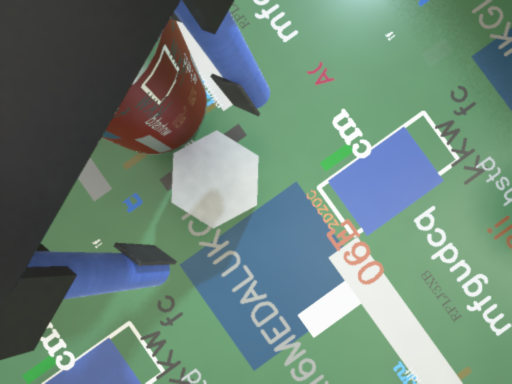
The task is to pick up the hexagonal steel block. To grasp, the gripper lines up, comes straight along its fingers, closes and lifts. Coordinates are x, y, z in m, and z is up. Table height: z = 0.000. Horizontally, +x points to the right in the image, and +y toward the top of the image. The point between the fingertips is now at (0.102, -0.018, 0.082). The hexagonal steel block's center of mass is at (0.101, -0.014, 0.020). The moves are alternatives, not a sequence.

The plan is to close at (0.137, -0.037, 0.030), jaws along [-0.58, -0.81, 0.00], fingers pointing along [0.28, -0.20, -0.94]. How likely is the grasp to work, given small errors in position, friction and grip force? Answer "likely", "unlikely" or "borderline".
unlikely

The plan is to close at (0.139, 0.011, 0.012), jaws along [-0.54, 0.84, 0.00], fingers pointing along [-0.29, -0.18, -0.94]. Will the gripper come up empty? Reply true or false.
true
